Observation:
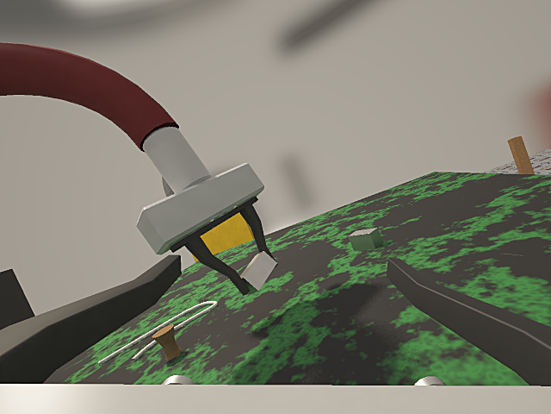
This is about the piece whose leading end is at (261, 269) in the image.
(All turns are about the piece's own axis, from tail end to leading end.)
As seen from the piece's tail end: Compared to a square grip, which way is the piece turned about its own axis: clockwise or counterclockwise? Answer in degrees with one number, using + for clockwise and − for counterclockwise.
12

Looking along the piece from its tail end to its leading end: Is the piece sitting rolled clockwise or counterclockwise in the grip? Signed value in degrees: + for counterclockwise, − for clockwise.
-12
